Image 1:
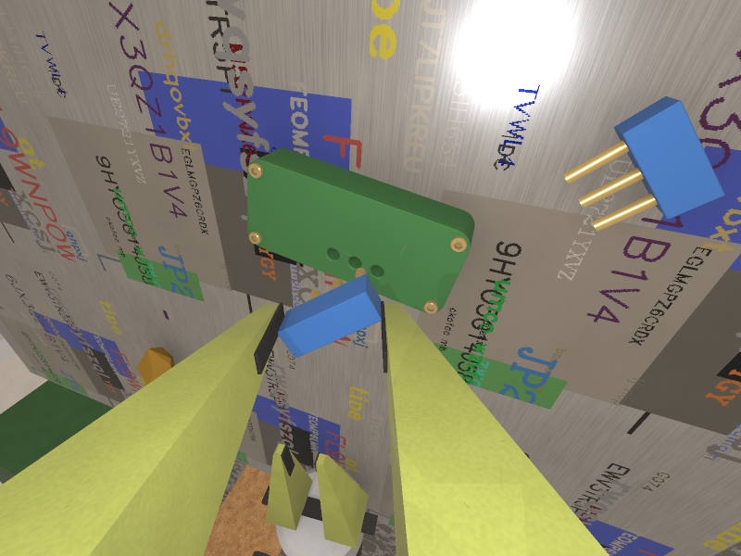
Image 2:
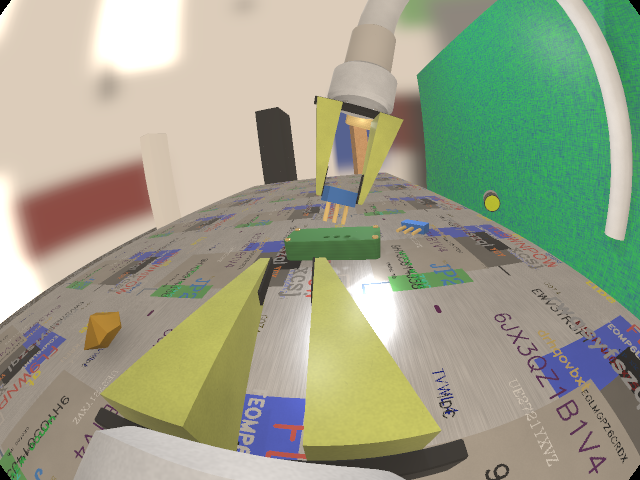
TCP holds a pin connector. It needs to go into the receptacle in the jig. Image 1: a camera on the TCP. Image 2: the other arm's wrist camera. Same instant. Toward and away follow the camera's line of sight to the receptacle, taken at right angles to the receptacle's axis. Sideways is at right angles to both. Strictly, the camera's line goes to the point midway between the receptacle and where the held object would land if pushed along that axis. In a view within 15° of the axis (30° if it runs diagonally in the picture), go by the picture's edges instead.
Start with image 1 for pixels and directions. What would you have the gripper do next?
Swing the pin connector's back end 11° left and 18° away from the camera, pivoting on its leading end. Turn it 42° clockwise, as seen from its back end. Shift the pin connector 1.9 mm towards the camera. Then slide it straight in.

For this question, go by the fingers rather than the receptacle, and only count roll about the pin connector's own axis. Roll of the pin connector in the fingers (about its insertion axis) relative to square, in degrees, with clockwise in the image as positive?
-26°
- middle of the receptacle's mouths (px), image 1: (354, 263)
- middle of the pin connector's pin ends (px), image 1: (337, 283)
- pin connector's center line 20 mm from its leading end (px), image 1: (333, 304)
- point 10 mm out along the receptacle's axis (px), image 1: (346, 273)
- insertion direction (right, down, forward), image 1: [0.33, -0.53, 0.79]
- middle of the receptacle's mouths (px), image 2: (336, 236)
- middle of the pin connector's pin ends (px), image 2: (333, 222)
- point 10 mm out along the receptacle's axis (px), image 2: (335, 228)
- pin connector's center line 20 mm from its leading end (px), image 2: (338, 204)
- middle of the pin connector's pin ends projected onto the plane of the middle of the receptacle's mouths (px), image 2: (335, 237)
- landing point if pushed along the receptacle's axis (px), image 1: (351, 265)
